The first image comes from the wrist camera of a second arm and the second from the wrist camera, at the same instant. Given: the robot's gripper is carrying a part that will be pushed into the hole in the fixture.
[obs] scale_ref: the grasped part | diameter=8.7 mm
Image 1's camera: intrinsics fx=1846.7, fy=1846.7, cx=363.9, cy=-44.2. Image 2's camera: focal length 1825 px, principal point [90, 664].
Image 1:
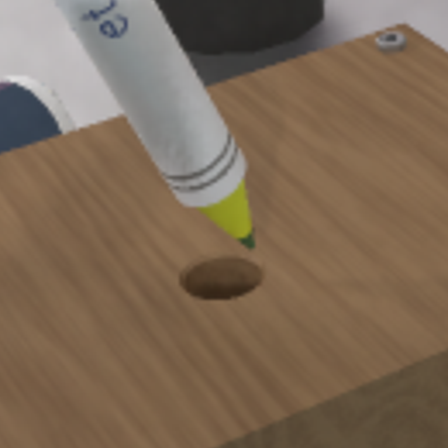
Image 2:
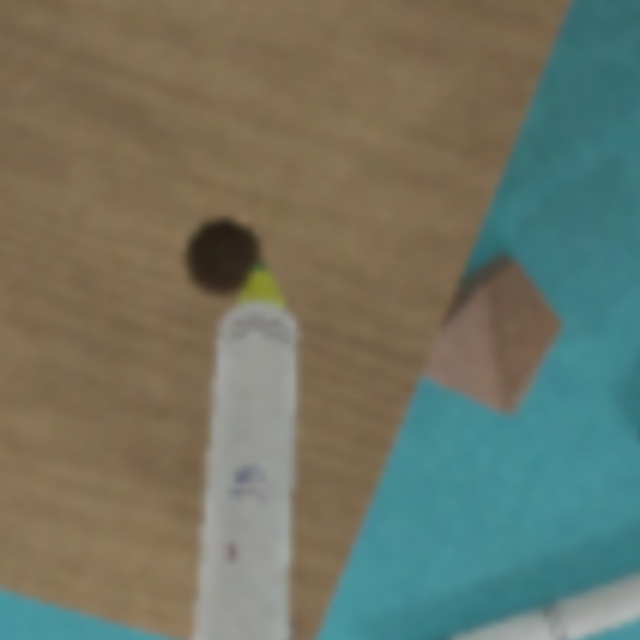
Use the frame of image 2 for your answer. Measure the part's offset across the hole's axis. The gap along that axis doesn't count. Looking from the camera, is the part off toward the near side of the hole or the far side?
Near side
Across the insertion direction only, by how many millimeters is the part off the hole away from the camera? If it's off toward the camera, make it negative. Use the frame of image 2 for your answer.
-0.9 mm
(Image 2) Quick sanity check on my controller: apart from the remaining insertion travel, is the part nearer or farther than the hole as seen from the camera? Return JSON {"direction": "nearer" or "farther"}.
{"direction": "nearer"}
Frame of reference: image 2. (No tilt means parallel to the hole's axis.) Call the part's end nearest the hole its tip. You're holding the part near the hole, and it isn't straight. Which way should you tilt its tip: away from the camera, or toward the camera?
away
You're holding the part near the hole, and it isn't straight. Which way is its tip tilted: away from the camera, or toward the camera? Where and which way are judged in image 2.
toward
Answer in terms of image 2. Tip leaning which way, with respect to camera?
Toward the camera.
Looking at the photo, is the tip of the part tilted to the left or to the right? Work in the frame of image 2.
To the right.
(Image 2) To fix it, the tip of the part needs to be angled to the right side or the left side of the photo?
It needs to be angled to the left side.
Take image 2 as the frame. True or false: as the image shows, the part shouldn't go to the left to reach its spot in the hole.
False
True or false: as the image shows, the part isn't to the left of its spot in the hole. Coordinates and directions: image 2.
True
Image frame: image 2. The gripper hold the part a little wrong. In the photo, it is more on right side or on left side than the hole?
Right side
